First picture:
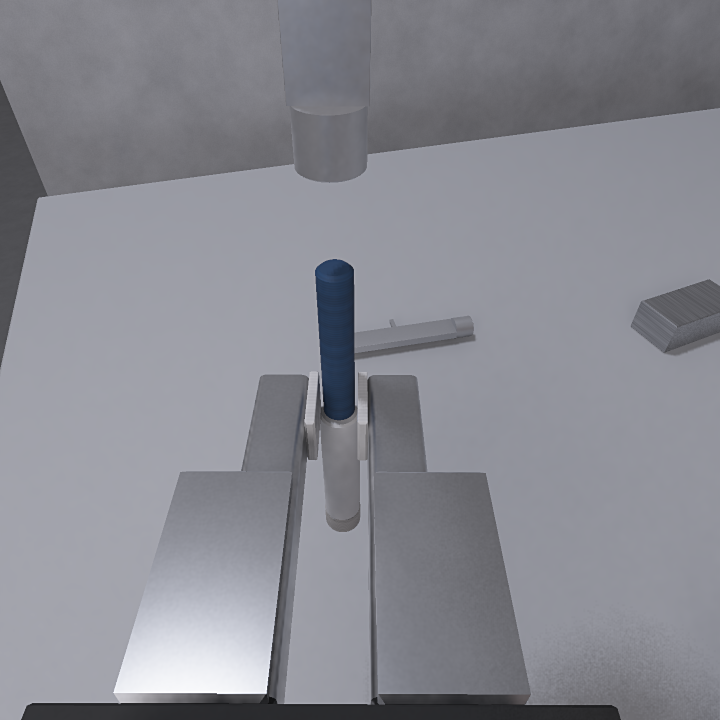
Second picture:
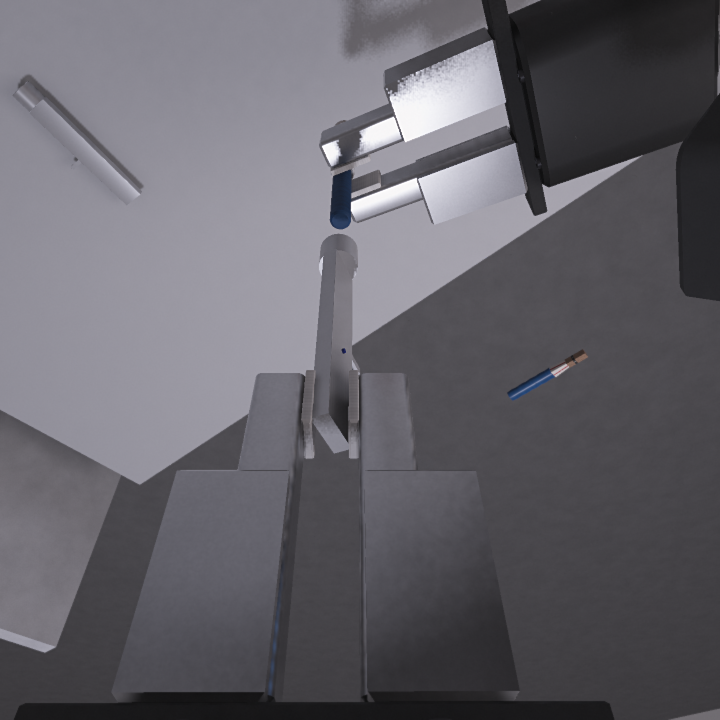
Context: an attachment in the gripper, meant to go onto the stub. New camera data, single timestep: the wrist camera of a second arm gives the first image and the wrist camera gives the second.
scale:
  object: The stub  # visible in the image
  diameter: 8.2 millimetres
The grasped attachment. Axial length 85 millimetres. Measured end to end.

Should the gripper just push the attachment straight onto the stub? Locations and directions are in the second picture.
Yes. It's lined up and straight, so guide it straight on.
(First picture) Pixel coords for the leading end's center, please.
x=330, y=167
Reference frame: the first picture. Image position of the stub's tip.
x=334, y=267
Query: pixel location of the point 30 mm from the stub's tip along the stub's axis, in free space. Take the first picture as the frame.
x=329, y=118
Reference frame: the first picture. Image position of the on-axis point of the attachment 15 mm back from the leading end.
x=327, y=78
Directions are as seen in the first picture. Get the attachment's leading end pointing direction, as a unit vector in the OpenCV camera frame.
[0.00, 0.73, 0.68]
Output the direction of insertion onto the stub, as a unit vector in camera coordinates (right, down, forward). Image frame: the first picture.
[0.00, 0.73, 0.68]
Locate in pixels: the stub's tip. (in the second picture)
x=340, y=220
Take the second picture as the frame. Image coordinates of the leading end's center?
x=339, y=250
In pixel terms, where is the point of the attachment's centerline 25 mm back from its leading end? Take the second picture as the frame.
x=337, y=290
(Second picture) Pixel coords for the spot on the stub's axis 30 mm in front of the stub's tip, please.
x=338, y=263
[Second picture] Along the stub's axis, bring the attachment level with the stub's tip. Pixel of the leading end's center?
x=340, y=220
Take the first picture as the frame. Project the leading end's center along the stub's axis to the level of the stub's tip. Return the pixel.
x=334, y=267
